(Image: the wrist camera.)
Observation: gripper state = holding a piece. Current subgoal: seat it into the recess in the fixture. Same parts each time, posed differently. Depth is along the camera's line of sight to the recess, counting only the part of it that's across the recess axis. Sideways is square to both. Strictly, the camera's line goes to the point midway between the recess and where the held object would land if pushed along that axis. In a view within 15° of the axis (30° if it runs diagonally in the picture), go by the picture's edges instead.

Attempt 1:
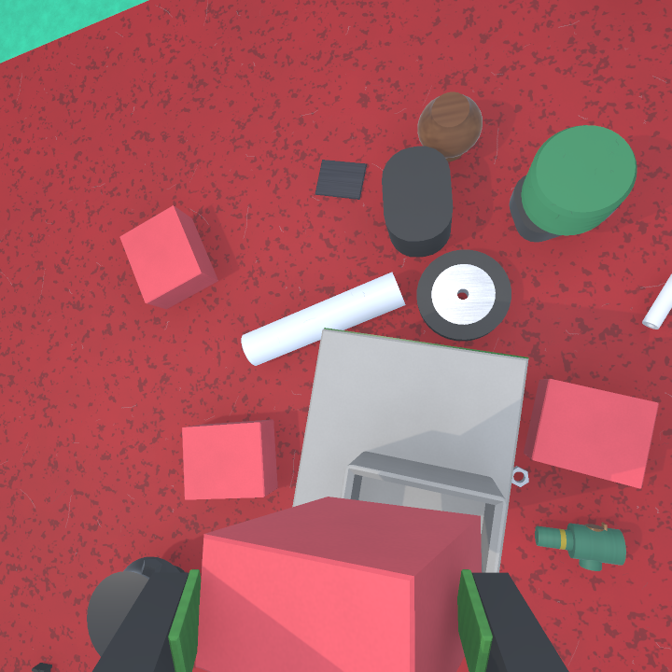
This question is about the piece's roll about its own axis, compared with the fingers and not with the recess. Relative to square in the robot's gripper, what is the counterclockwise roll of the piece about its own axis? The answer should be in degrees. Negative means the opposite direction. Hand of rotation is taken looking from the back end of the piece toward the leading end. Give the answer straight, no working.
-2

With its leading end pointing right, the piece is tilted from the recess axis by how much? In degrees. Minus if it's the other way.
16
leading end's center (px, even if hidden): (398, 551)
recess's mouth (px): (416, 530)
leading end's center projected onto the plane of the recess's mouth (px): (404, 527)

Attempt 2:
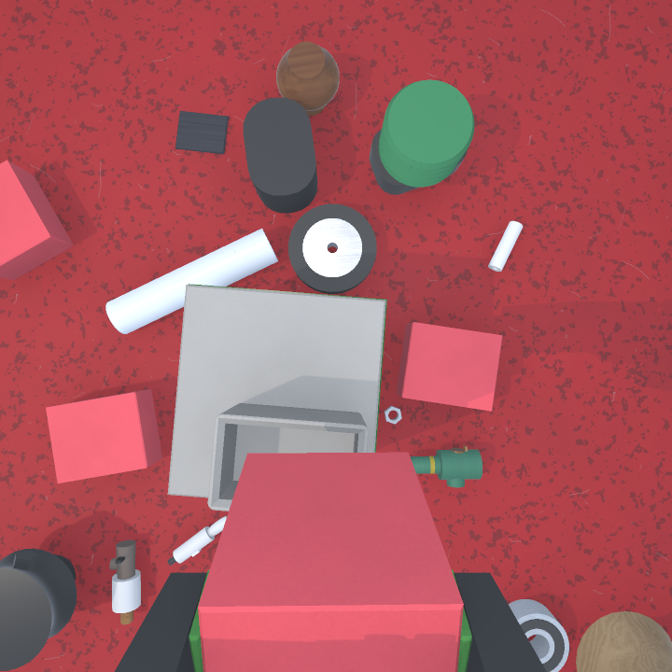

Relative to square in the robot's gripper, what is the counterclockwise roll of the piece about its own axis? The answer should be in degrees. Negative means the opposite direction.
0

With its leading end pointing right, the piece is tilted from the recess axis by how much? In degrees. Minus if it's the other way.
-1
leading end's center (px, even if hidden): (328, 490)
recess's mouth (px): (288, 467)
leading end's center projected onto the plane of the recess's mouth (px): (328, 469)

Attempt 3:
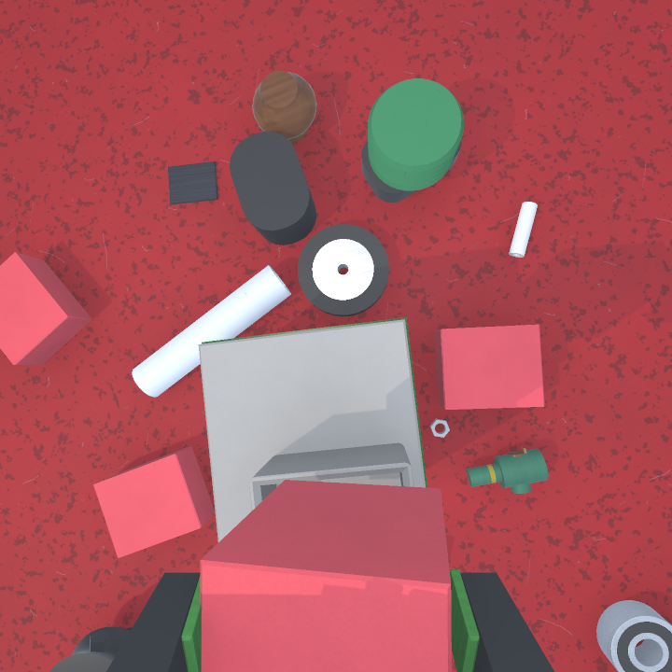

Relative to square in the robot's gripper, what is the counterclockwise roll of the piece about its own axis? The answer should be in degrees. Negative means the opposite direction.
0

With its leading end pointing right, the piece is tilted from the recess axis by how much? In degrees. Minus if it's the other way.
6
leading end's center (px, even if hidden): (360, 526)
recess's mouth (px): (334, 521)
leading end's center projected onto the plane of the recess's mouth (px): (361, 512)

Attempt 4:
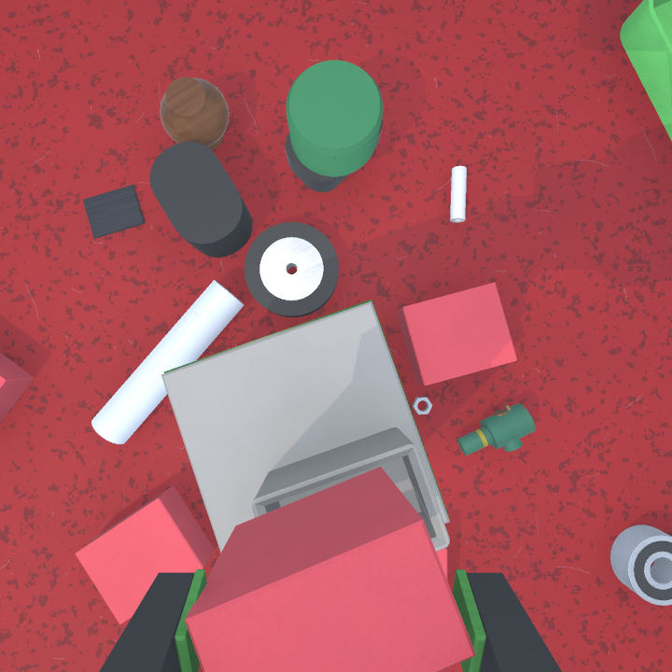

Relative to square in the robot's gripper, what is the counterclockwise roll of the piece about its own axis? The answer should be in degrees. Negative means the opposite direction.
21

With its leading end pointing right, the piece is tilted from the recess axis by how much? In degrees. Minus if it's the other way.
-2
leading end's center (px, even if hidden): (324, 536)
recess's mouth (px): (350, 523)
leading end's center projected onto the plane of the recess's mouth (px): (324, 531)

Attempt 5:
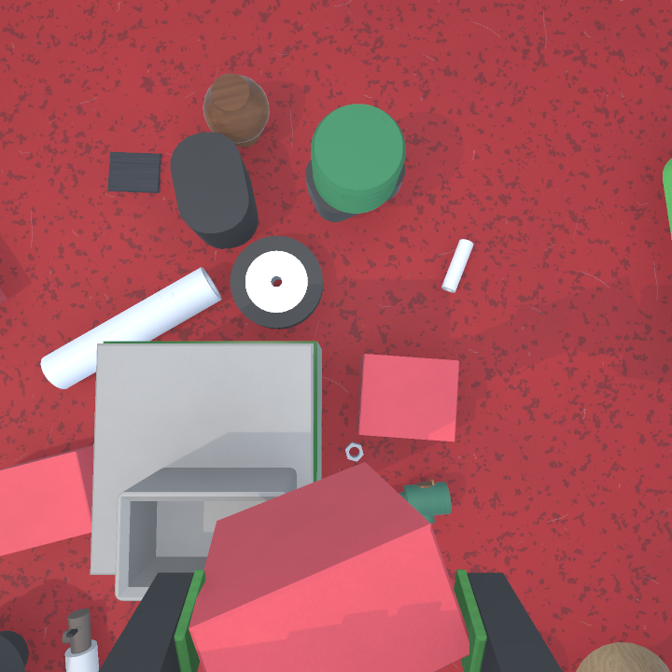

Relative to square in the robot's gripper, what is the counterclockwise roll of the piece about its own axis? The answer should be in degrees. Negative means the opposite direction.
19

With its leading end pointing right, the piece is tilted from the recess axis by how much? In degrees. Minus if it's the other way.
-8
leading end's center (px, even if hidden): (306, 530)
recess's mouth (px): (201, 546)
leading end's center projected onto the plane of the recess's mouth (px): (308, 521)

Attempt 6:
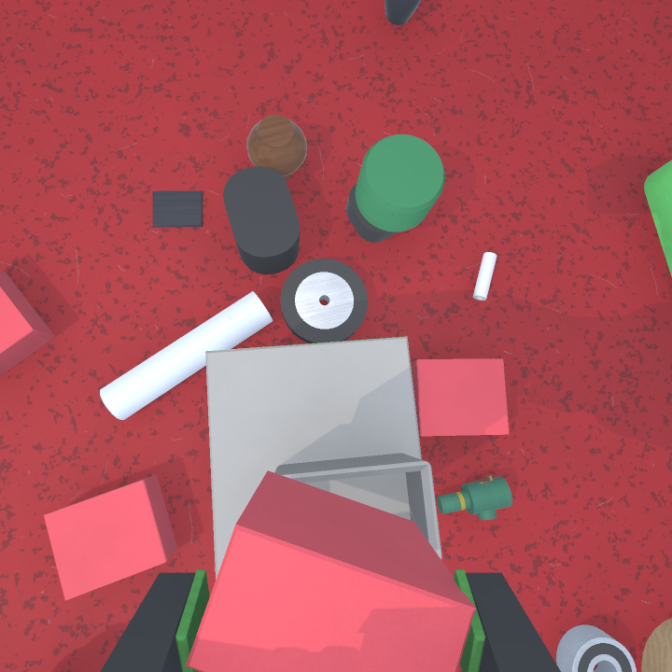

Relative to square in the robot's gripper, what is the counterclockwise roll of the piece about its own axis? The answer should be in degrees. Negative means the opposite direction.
-19

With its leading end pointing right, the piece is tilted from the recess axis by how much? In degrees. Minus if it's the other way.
3
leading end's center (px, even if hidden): (326, 537)
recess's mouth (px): (357, 520)
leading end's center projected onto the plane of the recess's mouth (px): (323, 526)
